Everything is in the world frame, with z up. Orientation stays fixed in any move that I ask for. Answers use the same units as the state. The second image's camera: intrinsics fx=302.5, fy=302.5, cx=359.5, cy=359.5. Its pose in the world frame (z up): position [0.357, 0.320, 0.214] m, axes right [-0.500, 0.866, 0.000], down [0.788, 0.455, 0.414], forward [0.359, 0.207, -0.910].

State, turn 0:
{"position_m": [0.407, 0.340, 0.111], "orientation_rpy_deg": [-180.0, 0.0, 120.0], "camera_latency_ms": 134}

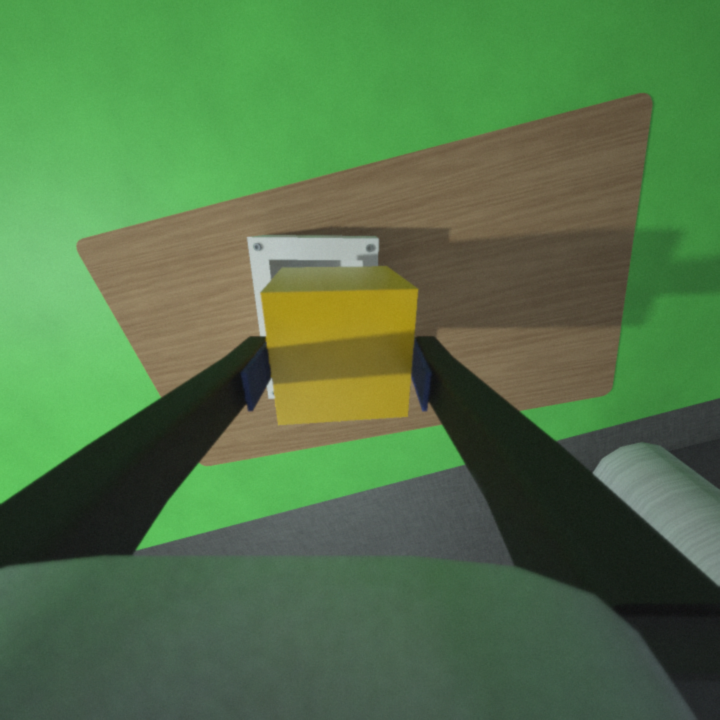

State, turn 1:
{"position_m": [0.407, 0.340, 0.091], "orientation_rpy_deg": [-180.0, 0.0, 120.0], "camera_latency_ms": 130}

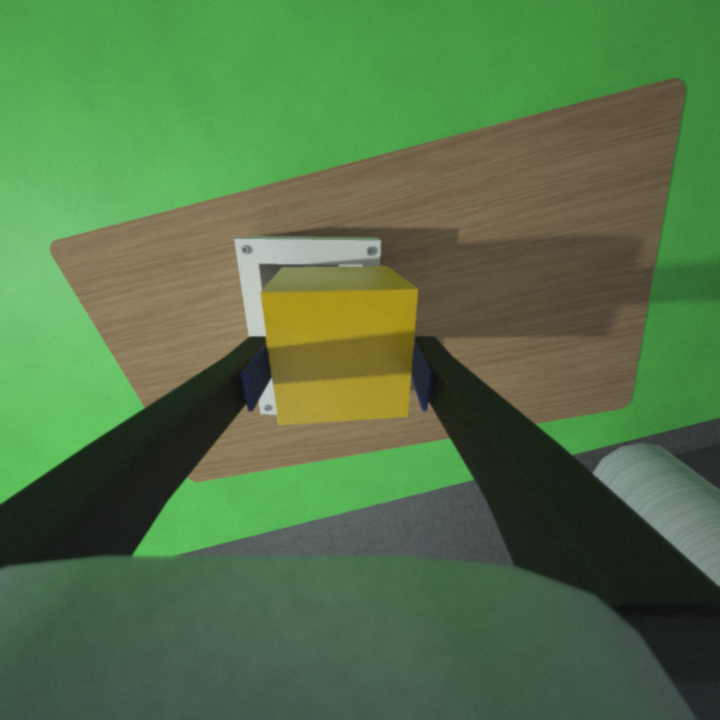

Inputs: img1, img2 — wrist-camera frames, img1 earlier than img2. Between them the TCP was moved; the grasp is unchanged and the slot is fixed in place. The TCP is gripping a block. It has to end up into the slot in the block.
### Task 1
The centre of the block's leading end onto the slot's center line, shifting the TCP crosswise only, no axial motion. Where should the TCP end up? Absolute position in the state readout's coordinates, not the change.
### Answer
[0.414, 0.327, 0.091]
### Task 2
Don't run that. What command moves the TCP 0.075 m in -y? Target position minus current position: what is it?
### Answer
[0.000, -0.075, 0.000]
